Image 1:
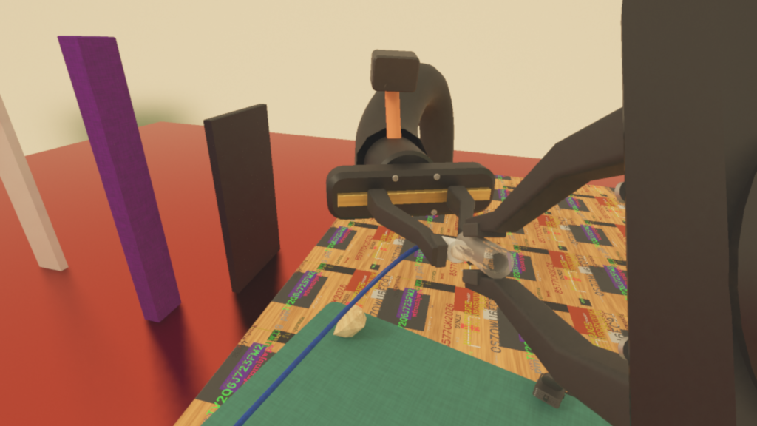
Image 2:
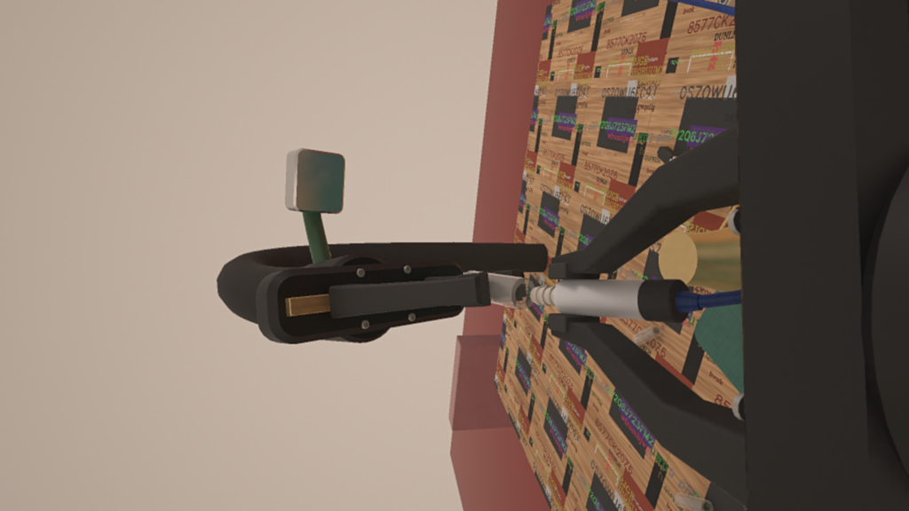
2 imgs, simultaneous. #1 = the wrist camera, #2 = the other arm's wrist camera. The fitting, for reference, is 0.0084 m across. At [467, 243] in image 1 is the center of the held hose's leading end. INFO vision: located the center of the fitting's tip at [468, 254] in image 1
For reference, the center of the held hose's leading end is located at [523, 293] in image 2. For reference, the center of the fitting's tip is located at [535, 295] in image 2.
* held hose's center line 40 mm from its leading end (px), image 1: [497, 262]
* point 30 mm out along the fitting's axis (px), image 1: [494, 262]
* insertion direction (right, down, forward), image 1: [-0.16, -0.01, 0.99]
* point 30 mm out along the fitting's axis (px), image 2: [489, 293]
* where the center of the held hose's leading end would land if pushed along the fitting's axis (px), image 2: [525, 293]
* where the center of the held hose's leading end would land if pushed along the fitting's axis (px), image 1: [466, 242]
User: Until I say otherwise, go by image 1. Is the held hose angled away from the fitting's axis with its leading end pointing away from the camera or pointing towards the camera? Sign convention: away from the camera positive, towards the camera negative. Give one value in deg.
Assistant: 3
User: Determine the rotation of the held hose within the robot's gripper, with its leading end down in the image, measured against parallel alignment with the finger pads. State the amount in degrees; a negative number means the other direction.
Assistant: -11
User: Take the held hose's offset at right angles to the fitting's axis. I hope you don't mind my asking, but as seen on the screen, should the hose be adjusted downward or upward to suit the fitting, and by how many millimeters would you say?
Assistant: Downward, 5.9 mm
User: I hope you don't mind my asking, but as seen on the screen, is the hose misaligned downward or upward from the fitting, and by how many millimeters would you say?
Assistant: Upward, 5.9 mm
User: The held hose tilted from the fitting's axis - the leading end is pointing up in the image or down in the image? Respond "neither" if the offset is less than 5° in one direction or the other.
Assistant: up
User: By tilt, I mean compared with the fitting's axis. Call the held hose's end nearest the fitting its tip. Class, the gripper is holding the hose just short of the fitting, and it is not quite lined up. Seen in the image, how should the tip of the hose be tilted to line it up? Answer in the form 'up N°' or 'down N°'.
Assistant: down 8°
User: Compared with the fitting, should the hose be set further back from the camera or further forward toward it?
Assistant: Further back
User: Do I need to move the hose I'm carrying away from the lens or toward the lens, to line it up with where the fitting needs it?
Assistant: I need to move it away from the lens.
